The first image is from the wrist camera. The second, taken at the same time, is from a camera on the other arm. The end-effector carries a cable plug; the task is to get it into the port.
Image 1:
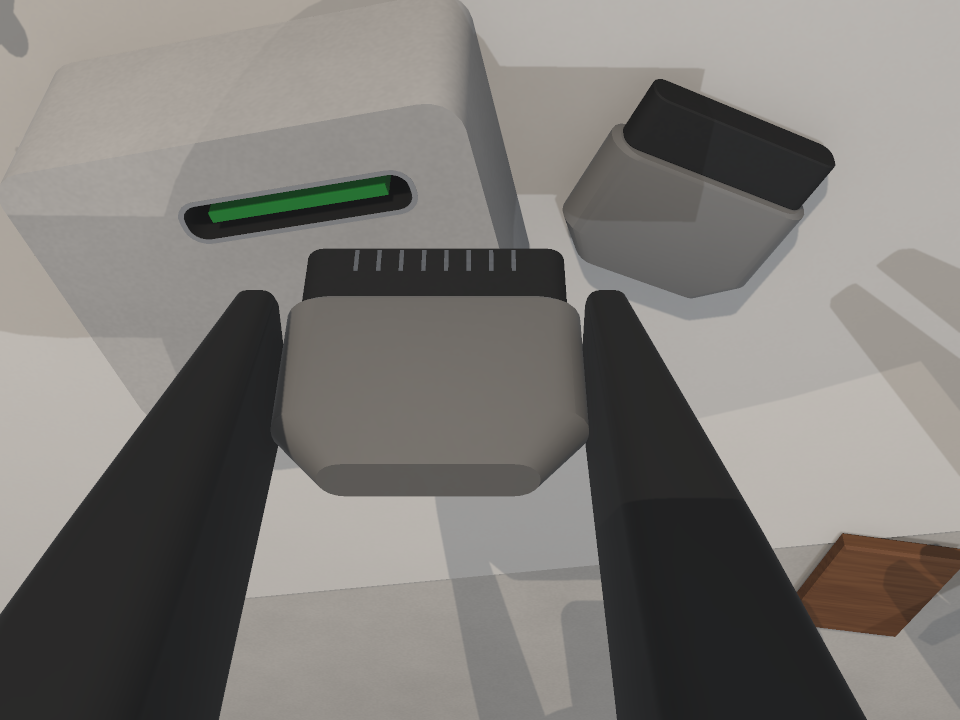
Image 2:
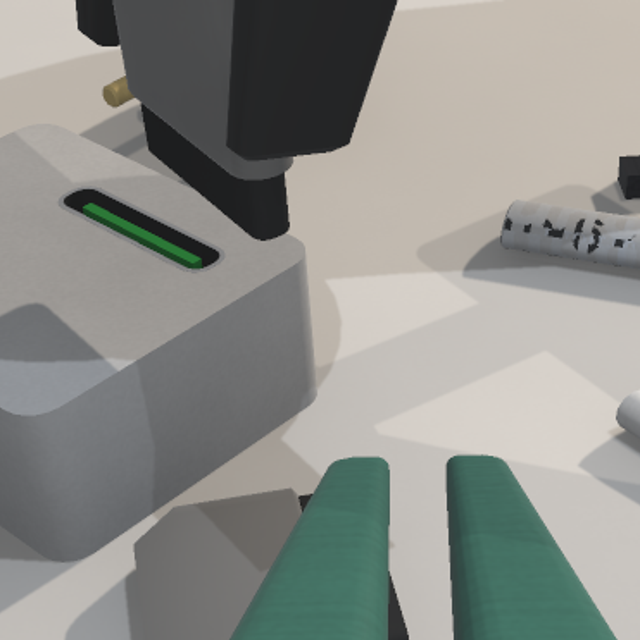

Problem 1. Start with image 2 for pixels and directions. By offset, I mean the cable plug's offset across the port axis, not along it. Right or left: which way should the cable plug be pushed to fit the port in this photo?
It should be pushed to the left.

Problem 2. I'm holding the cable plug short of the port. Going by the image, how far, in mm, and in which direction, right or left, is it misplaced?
11 mm, right

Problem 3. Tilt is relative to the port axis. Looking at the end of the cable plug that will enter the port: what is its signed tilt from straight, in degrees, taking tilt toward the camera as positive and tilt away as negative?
-2°

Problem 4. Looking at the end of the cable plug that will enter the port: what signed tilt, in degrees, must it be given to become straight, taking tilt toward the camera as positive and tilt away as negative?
2°

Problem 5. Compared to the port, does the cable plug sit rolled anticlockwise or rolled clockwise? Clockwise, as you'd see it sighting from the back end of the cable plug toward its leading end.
clockwise

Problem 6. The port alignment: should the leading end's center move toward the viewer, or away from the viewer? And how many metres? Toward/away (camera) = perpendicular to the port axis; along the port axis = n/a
0.016 m away

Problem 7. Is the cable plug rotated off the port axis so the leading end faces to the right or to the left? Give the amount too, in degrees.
1° right
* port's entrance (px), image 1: (296, 208)
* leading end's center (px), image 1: (436, 263)
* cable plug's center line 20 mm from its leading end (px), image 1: (431, 391)
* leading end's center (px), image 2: (216, 187)
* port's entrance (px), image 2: (139, 227)
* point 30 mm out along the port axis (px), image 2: (106, 33)
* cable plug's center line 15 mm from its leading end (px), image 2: (202, 85)
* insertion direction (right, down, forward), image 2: [0.03, 0.74, 0.67]
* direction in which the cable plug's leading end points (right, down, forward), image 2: [0.03, 0.72, 0.69]
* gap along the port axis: 0.014 m
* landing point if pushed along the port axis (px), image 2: (227, 276)
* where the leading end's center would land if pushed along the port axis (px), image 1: (441, 189)
